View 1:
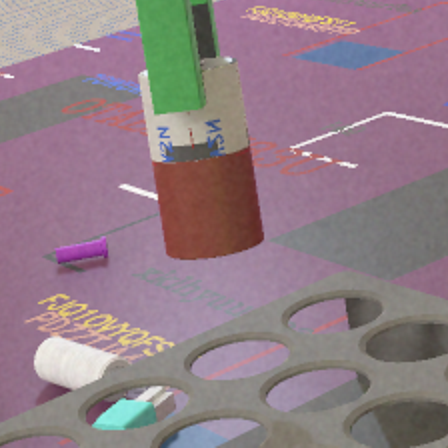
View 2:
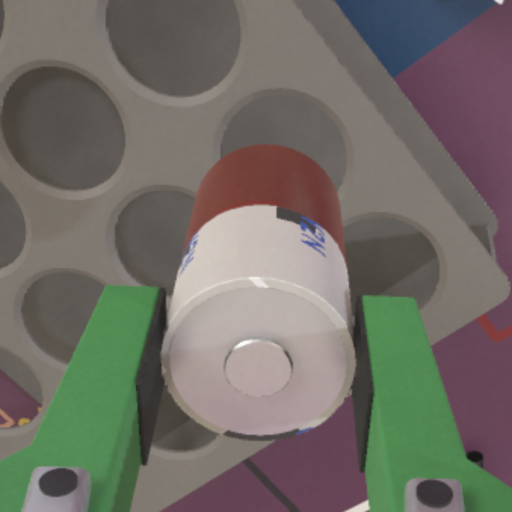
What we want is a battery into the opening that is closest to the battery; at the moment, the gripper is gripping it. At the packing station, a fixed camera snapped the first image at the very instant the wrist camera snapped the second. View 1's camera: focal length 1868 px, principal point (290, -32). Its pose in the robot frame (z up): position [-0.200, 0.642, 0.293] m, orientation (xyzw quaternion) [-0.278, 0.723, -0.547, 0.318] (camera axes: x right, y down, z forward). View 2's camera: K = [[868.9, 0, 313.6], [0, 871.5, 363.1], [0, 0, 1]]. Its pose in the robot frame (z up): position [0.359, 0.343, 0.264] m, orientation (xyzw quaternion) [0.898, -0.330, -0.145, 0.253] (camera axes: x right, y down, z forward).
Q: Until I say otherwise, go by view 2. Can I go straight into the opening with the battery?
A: No. Swing the battery's rear end 6° left, pivoting on its tip. Shift the battery 1 mm left and 2 mm away from the camera. Then guide it straight in.
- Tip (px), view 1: (215, 246)
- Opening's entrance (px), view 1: (239, 355)
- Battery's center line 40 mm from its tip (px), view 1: (197, 128)
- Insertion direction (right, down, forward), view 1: [0.15, 0.97, 0.20]
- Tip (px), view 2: (267, 214)
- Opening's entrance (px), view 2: (282, 160)
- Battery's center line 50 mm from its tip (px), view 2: (260, 331)
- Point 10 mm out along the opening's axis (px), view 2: (277, 174)
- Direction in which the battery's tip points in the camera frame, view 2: [-0.02, -0.56, 0.83]
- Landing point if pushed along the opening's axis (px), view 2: (288, 154)
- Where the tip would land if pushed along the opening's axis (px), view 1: (234, 354)
